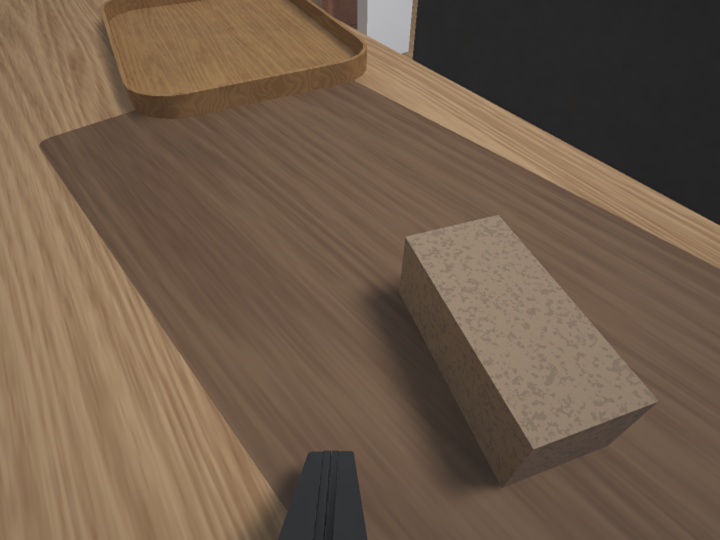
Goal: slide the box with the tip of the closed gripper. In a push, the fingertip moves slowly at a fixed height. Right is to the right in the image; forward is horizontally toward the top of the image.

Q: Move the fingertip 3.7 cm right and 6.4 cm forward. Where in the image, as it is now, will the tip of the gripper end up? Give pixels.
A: (431, 293)

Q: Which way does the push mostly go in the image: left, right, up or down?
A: up

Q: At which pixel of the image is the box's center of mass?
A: (499, 334)

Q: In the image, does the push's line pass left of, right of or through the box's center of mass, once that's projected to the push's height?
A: Left of it

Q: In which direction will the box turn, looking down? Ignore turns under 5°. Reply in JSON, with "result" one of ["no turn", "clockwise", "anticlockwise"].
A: {"result": "clockwise"}

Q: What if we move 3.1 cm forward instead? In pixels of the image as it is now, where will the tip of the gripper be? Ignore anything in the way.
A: (335, 365)

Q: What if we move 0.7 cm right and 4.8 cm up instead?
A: (355, 379)

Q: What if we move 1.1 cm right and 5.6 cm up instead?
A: (374, 361)

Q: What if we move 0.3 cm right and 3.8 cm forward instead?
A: (345, 349)

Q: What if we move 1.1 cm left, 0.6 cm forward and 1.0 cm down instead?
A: (300, 449)
